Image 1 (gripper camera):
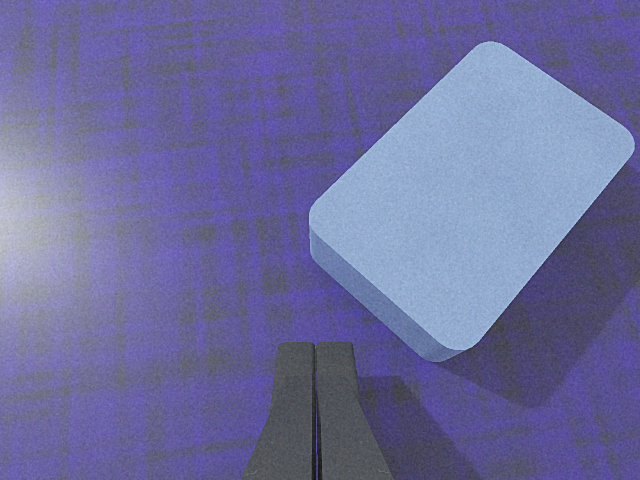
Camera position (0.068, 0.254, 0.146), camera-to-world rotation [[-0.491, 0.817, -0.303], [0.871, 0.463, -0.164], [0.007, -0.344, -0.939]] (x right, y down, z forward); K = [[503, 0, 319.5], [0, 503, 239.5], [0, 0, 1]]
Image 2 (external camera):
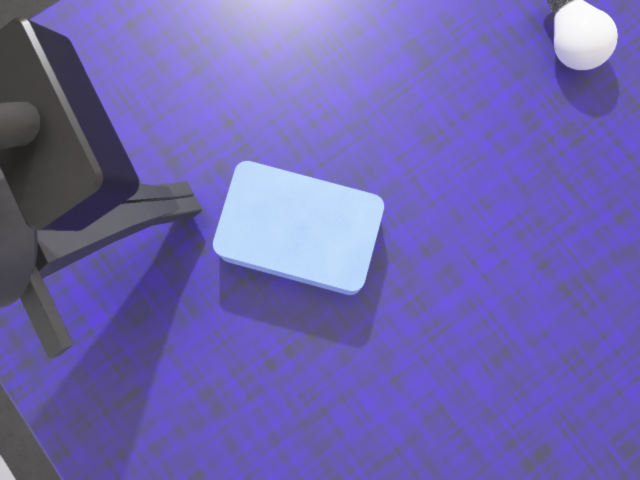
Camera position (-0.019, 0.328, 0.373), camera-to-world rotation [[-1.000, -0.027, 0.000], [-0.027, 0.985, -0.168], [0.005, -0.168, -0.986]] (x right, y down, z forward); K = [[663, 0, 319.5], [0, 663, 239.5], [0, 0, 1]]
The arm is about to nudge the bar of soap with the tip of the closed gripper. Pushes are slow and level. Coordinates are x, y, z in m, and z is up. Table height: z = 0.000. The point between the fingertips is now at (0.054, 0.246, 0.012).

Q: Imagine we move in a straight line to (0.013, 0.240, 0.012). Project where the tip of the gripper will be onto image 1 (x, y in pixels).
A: (368, 222)

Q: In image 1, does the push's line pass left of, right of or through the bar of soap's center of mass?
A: Left of it

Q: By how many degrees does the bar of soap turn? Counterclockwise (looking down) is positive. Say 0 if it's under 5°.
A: -13
